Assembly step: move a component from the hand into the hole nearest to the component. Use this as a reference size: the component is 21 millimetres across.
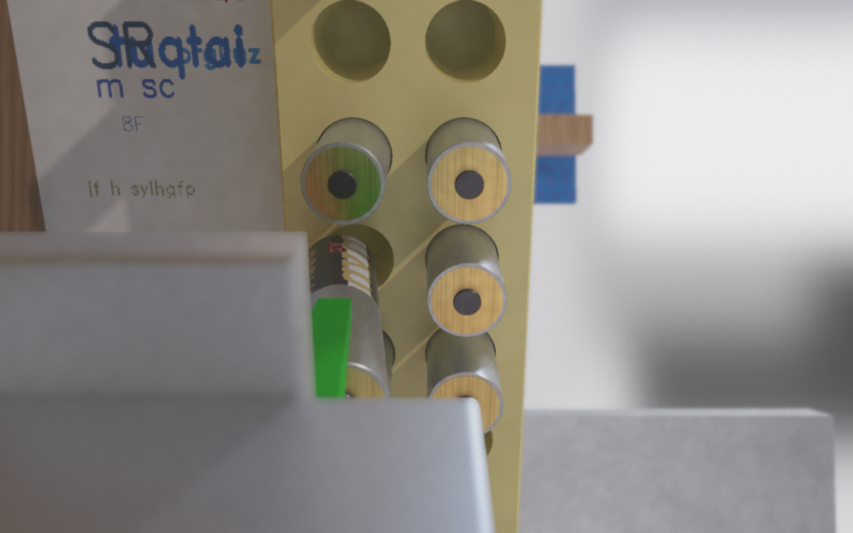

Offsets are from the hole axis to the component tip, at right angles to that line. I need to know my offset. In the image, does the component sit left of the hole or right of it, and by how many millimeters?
Left of it, 4.5 mm

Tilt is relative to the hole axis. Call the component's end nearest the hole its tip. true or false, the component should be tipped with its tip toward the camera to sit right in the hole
false

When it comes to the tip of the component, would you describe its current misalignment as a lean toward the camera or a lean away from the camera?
Toward

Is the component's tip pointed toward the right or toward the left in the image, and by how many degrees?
Toward the left, 7°

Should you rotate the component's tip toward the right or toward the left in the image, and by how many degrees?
Toward the right, 7°

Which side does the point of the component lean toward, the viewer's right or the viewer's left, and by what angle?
The viewer's left, 7°
